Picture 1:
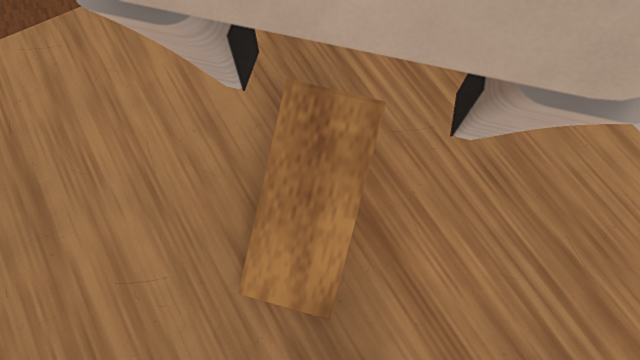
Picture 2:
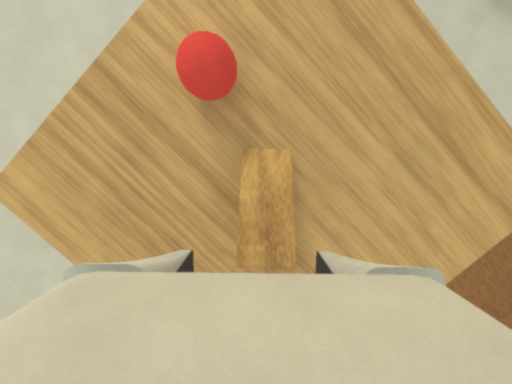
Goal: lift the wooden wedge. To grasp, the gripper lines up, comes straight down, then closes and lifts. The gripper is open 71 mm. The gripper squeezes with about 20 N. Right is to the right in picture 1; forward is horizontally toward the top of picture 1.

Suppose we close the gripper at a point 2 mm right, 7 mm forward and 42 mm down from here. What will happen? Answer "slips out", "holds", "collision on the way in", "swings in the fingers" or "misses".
holds
